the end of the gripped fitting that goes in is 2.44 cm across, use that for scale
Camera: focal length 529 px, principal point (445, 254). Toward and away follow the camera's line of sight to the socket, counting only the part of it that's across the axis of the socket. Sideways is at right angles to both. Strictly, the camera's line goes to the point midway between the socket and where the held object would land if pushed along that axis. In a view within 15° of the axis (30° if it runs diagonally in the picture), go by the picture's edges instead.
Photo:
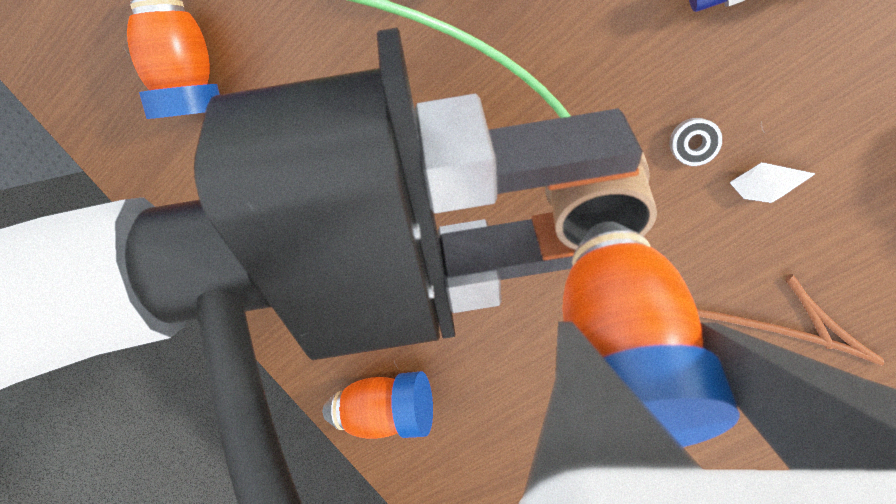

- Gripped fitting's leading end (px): (604, 233)
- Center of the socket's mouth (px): (605, 223)
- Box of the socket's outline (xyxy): [564, 194, 648, 247]
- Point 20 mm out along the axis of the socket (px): (617, 272)
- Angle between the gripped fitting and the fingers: 38 deg
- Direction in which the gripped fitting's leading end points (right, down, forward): [-0.02, -0.79, 0.62]
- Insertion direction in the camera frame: [0.00, -0.80, 0.59]
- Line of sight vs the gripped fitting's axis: 52 deg
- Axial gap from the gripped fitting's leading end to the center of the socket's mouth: 2 mm
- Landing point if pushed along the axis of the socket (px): (603, 227)
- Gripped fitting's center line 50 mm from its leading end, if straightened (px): (637, 373)
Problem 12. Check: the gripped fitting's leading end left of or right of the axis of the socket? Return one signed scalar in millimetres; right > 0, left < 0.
-1
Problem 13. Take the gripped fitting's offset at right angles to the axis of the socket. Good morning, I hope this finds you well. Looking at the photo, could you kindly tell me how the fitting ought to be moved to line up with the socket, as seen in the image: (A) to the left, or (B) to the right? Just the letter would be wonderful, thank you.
B
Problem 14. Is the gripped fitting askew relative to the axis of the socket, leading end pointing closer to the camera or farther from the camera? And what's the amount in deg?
Farther, 1 deg
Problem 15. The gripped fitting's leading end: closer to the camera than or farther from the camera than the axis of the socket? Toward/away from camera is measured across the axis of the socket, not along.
Farther
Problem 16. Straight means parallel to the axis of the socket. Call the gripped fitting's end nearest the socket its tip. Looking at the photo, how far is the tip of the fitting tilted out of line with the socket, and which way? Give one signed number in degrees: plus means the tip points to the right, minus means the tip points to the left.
-2°
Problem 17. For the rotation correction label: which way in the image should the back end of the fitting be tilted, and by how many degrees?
Left, 2°
